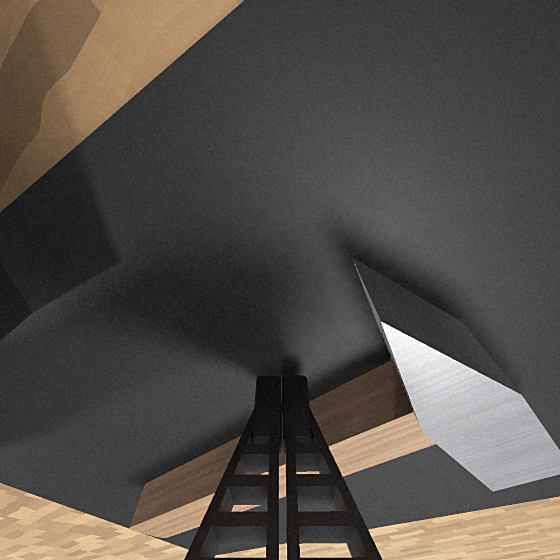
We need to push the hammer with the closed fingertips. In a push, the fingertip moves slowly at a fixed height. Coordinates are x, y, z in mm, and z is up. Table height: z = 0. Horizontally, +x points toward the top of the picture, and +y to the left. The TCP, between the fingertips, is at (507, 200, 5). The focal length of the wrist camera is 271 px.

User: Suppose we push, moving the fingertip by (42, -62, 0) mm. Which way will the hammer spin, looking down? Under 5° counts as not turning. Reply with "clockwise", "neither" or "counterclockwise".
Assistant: clockwise
